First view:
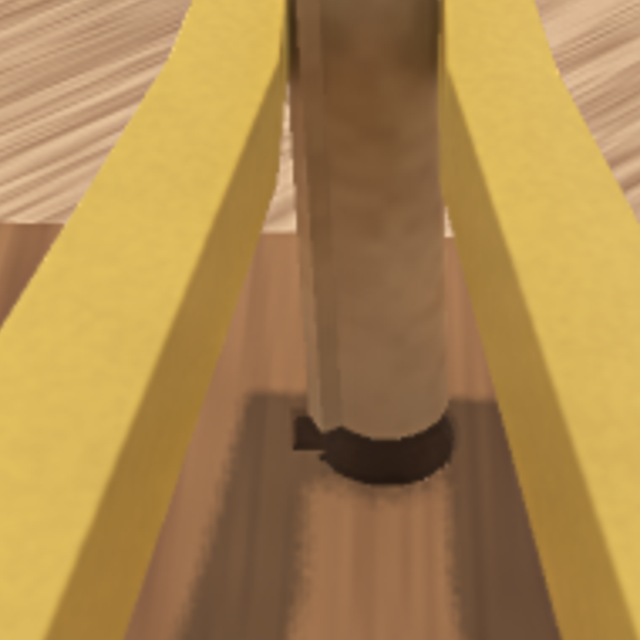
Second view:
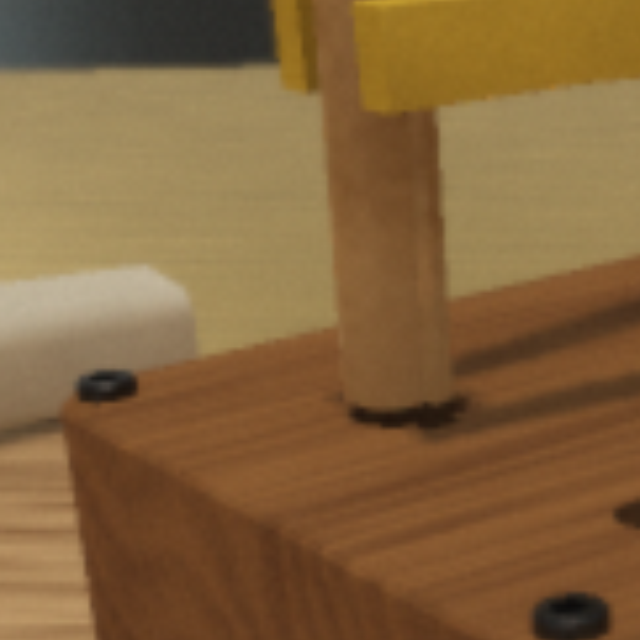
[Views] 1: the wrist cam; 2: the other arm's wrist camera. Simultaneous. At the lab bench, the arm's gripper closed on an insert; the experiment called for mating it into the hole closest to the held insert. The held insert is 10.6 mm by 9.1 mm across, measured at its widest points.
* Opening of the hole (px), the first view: (384, 431)
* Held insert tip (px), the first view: (388, 398)
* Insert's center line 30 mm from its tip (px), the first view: (373, 49)
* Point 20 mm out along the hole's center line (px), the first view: (393, 207)
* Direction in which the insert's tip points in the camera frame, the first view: [0.04, 0.91, 0.42]
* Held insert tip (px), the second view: (392, 393)
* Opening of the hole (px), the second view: (409, 408)
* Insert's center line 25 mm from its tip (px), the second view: (374, 133)
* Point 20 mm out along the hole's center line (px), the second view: (388, 201)
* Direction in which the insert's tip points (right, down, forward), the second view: [0.01, 0.91, 0.42]
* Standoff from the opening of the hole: 0.0018 m
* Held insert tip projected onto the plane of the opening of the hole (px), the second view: (393, 411)
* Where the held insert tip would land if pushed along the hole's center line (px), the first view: (387, 417)
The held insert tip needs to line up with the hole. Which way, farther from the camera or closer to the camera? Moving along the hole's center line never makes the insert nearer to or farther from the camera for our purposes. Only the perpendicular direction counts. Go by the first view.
Closer
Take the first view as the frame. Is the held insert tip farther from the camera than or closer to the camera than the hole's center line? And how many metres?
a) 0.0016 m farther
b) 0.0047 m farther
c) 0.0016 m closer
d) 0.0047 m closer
a
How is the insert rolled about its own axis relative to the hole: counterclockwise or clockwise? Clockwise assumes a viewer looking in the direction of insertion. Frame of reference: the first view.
Counterclockwise
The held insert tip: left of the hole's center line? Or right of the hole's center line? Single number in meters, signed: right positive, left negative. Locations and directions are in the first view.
0.0002
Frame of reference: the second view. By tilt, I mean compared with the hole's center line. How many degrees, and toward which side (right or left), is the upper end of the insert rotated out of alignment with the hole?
2° to the right
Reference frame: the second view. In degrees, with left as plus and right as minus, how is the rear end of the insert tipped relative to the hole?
-2°
